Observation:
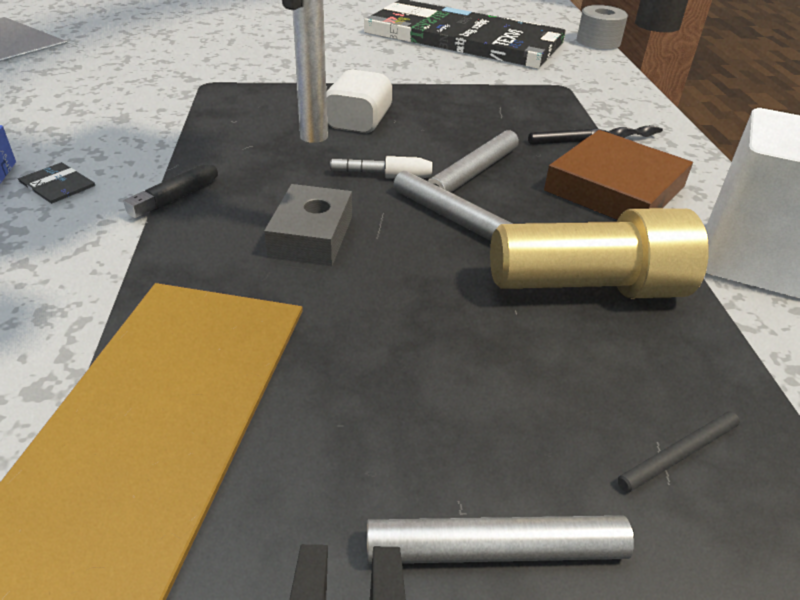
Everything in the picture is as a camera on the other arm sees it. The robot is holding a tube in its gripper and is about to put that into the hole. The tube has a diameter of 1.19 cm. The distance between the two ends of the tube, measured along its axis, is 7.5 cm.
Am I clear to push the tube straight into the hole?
Yes. It's lined up and straight, so push it straight in.
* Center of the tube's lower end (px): [314, 136]
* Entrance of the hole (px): [317, 205]
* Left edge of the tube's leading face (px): [300, 136]
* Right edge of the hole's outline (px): [330, 205]
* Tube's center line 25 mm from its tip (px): [311, 79]
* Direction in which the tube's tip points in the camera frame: [-0.04, 0.77, 0.64]
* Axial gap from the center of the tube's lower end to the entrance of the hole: 34.9 mm
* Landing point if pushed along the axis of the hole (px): [317, 206]
